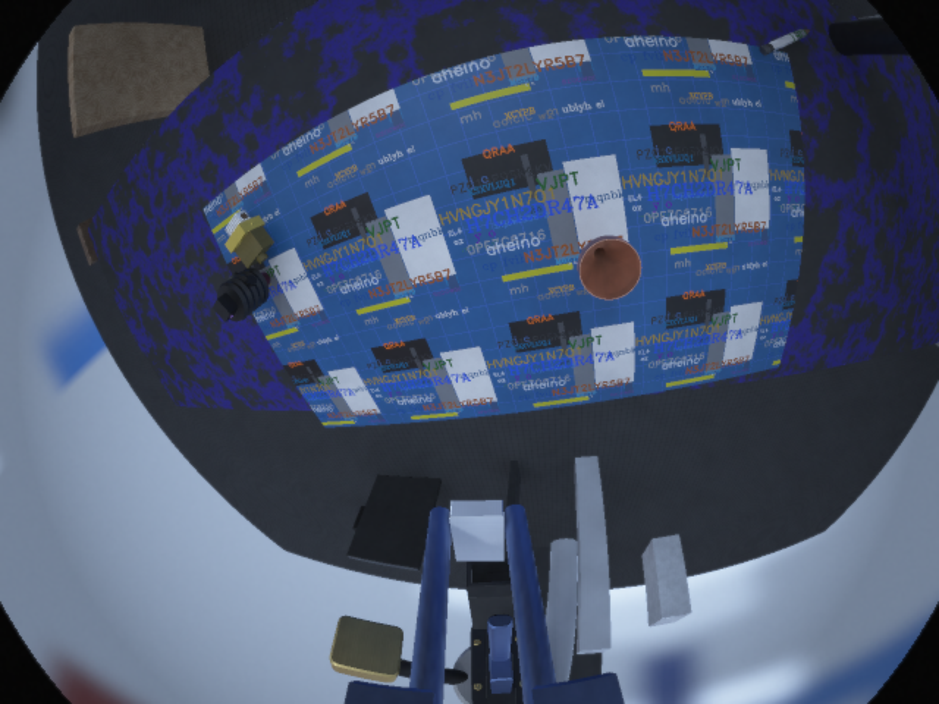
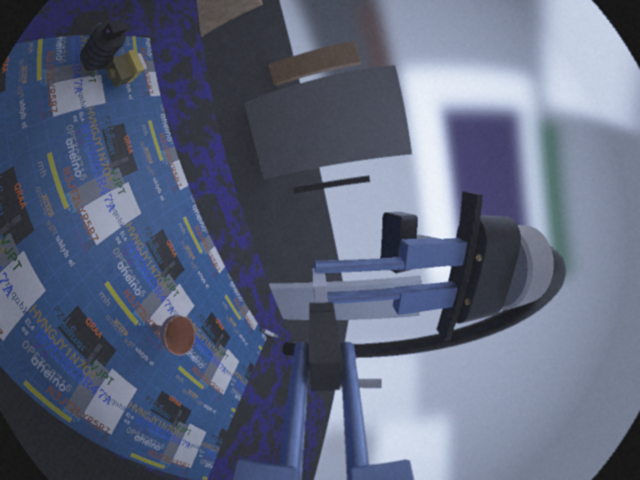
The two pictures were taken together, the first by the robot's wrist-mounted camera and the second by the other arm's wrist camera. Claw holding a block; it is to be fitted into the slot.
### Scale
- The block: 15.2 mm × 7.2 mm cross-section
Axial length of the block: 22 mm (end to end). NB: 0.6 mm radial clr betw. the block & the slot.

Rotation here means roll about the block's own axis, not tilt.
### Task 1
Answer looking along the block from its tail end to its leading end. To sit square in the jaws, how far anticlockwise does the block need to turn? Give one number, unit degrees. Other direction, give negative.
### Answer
3

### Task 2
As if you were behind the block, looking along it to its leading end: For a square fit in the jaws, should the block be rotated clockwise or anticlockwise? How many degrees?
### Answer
Anticlockwise, 3°

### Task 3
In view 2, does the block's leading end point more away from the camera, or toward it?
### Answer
Toward
